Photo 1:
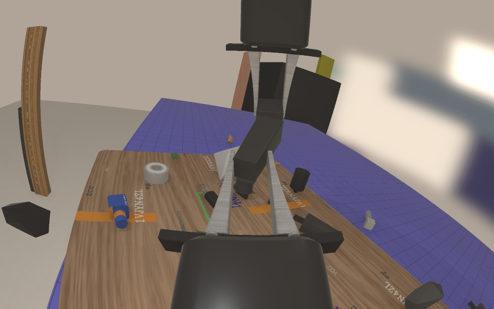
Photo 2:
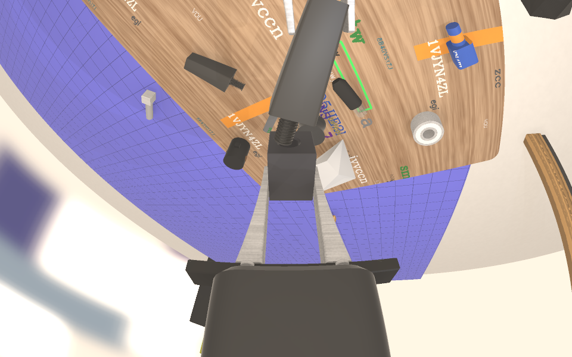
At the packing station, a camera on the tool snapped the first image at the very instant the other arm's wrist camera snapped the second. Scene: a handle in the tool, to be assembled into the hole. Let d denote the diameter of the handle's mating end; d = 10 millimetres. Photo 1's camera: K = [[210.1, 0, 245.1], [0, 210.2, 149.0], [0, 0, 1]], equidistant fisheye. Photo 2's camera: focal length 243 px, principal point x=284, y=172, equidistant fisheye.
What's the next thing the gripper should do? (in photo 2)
Tilt the handle's back end 16 degrees to the left, pivoting on its tip. Shift the handle 3.2 mm to the right and 6.2 mm away from the viewer. Then push it straight in.
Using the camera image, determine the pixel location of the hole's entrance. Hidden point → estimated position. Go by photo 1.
x=270, y=124
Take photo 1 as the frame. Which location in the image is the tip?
x=274, y=120
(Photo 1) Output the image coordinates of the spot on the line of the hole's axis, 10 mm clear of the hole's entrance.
x=270, y=130
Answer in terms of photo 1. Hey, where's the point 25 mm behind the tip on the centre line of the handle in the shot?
x=266, y=134
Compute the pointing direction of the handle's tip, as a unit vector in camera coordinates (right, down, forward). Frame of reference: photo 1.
[0.37, -0.54, 0.76]
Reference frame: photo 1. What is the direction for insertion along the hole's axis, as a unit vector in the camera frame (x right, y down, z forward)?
[0.11, -0.58, 0.80]
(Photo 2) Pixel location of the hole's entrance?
x=288, y=141
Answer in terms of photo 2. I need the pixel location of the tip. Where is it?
x=282, y=140
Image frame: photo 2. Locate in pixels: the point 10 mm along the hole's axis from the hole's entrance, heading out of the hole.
x=288, y=124
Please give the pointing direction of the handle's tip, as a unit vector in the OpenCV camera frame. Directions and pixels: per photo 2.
[-0.27, 0.78, 0.56]
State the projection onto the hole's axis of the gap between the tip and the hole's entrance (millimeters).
3.7 mm
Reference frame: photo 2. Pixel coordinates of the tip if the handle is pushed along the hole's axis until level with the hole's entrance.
x=282, y=147
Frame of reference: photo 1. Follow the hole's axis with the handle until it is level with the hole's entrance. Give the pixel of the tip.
x=274, y=119
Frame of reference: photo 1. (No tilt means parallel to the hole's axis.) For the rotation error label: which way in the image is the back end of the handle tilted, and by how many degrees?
Left, 15°
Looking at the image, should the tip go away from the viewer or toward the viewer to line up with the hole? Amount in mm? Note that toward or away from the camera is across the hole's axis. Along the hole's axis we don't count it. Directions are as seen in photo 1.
Away, 5.9 mm
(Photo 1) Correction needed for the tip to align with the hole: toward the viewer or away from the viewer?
Away
